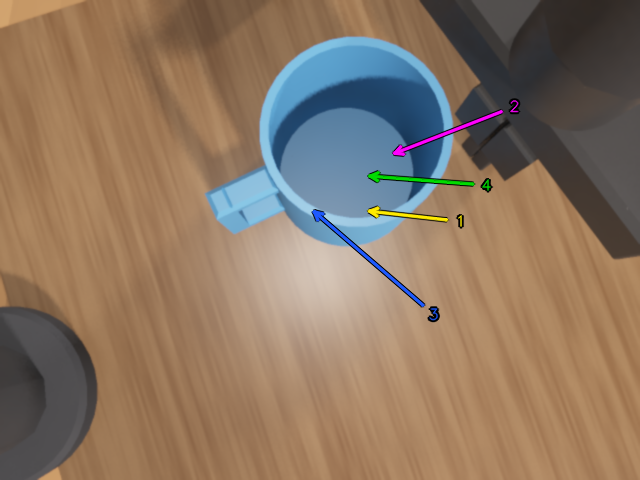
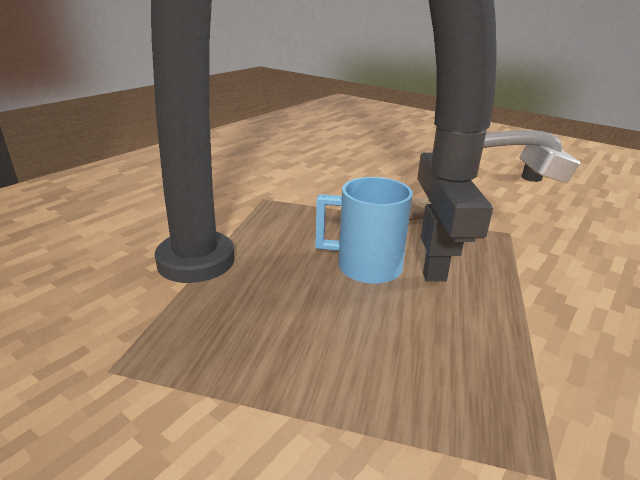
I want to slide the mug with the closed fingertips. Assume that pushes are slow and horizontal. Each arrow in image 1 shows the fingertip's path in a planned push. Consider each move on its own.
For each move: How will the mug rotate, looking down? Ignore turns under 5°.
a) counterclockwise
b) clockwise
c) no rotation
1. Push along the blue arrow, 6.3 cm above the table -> b
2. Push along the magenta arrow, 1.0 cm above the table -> c
